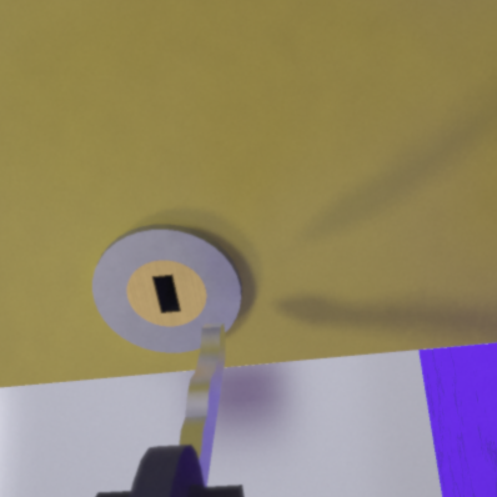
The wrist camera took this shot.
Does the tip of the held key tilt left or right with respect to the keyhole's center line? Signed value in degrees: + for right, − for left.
0
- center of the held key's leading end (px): (215, 328)
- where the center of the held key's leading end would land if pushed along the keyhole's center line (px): (219, 306)
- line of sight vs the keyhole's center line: 37°
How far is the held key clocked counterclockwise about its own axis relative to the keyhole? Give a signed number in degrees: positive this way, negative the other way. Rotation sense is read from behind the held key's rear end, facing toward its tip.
-2
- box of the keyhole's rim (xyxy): [151, 274, 181, 313]
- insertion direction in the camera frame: [0.01, -0.41, 0.91]
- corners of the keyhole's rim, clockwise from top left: (151, 276), (172, 274), (181, 311), (160, 313)
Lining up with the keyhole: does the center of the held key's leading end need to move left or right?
left
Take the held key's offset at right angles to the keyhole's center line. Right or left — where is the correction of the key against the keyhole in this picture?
Left
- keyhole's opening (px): (166, 294)
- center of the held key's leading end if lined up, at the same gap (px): (160, 315)
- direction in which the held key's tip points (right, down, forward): [0.01, -0.41, 0.91]
